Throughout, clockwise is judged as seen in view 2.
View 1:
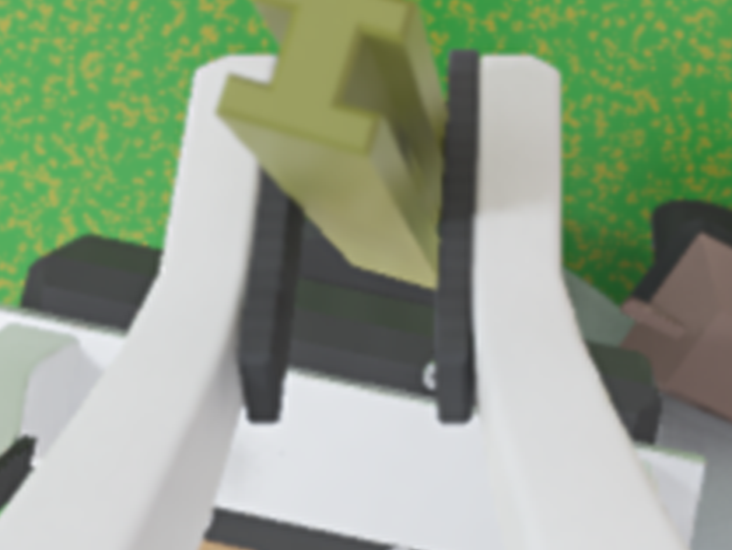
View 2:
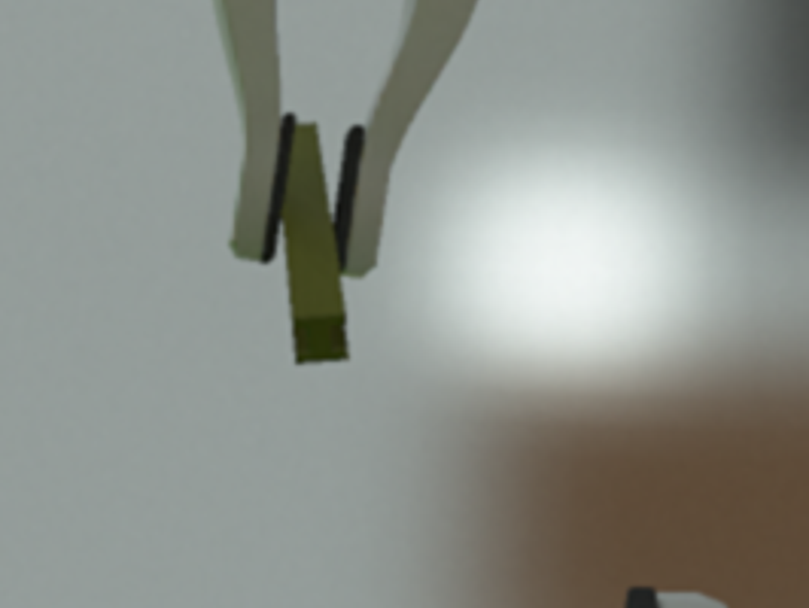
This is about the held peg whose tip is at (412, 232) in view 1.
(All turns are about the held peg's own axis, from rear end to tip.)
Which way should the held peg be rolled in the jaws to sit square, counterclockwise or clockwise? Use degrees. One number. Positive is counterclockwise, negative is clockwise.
-16
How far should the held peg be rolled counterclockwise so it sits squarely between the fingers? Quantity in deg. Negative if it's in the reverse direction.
-16
